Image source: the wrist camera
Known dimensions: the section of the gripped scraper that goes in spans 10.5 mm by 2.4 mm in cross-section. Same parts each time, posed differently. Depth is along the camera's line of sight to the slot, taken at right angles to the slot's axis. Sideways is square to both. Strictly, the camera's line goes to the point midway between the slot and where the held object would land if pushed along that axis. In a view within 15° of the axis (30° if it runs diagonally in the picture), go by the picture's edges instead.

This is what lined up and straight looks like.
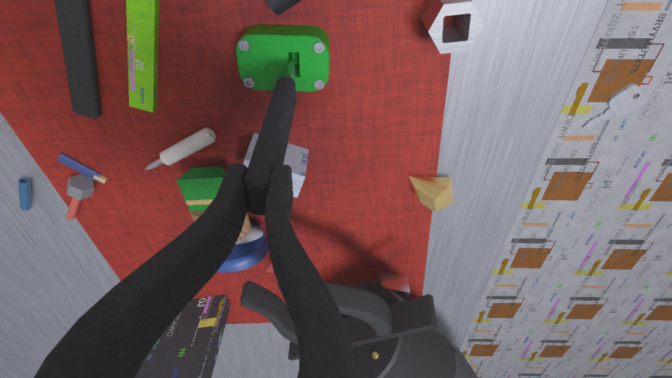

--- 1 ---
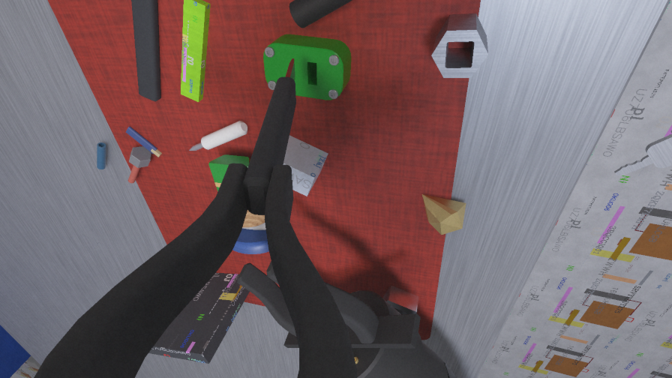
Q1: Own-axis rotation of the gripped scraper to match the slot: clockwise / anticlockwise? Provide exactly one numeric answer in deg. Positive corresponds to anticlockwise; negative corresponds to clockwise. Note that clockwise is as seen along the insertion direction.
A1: 0

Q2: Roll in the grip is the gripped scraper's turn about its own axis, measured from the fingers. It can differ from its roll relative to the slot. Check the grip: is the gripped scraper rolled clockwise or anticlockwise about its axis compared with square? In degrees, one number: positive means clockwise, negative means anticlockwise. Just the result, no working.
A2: 0

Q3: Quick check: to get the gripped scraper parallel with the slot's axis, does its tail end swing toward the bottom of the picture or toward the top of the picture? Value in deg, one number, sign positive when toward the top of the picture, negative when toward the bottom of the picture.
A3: 1

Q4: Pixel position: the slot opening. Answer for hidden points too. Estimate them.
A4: x=312, y=74

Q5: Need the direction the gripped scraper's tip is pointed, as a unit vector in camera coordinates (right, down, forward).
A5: [0.02, -0.63, 0.77]

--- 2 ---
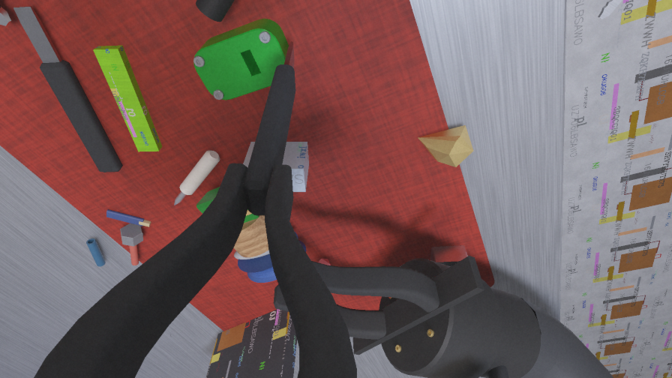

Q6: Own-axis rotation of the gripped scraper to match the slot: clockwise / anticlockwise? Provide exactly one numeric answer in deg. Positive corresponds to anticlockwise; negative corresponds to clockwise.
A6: 20

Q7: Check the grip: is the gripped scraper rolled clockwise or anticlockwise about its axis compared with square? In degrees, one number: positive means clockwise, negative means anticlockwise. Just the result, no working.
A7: 0

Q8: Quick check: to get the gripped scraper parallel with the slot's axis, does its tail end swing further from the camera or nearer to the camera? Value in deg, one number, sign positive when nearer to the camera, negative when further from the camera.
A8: 5

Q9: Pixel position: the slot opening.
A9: x=250, y=63

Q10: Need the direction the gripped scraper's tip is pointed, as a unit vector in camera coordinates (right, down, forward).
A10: [0.02, -0.70, 0.71]

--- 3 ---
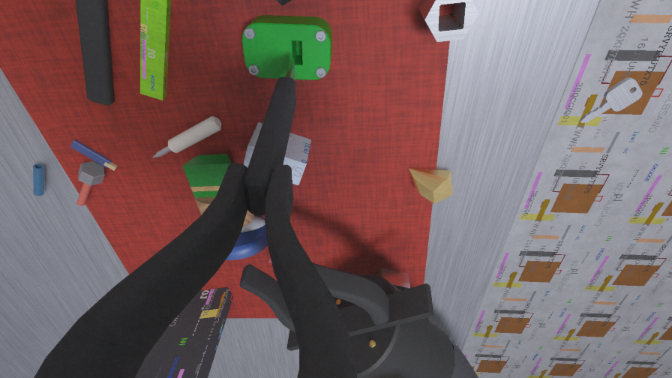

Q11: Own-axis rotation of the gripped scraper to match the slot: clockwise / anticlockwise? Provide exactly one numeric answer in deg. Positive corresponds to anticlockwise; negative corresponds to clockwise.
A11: 0

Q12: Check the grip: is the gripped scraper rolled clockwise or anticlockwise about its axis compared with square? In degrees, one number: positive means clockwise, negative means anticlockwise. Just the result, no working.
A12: 0

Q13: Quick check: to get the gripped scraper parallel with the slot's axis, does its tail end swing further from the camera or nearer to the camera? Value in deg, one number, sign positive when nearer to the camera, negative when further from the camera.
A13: 1

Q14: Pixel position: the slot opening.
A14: x=297, y=53

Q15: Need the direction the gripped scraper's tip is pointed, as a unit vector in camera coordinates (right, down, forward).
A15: [0.02, -0.63, 0.77]

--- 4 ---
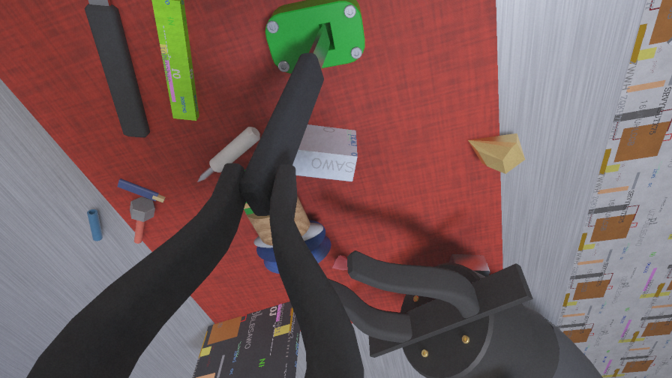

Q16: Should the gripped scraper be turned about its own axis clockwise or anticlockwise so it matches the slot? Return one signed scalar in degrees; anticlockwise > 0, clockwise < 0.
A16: -3

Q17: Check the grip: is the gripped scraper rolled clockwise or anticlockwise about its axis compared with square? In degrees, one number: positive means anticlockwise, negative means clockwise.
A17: 16

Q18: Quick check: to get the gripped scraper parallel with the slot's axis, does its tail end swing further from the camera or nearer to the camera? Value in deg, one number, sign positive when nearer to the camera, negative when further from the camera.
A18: 13

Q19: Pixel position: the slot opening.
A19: x=327, y=37

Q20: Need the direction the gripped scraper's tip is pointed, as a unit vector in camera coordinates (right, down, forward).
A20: [0.19, -0.75, 0.63]

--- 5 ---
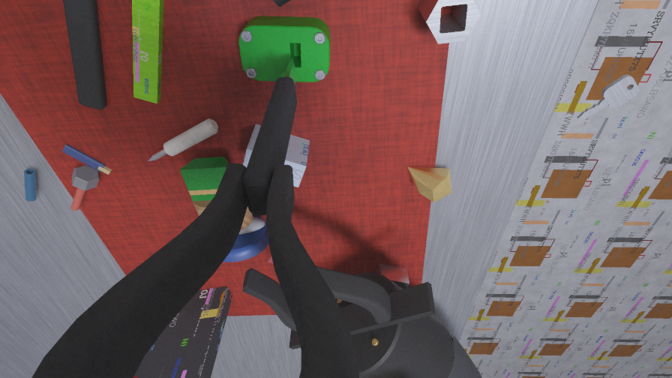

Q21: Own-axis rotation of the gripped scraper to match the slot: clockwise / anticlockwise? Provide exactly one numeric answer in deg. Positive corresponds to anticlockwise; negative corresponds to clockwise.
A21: -5

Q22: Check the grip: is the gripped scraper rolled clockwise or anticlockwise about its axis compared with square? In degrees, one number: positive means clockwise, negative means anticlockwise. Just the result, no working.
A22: -5

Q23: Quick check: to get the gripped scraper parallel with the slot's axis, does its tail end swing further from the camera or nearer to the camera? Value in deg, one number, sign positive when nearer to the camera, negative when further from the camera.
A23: 0

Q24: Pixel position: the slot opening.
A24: x=295, y=55

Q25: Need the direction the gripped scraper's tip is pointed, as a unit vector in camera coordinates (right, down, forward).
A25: [0.02, -0.63, 0.77]
